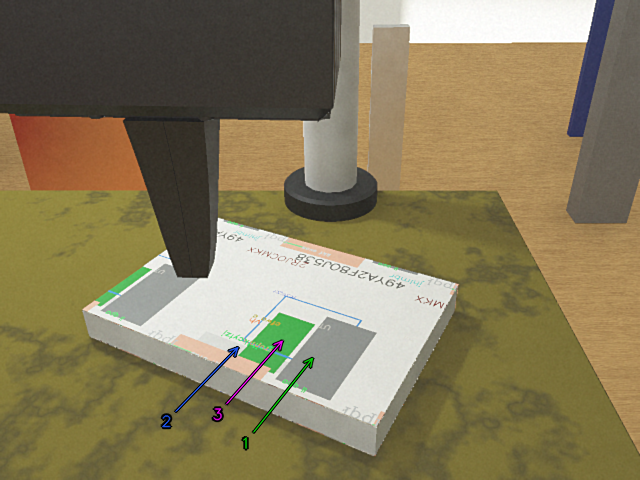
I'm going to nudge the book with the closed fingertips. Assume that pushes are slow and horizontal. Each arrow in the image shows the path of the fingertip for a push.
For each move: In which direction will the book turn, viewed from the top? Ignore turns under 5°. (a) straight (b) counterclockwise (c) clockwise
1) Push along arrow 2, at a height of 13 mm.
a
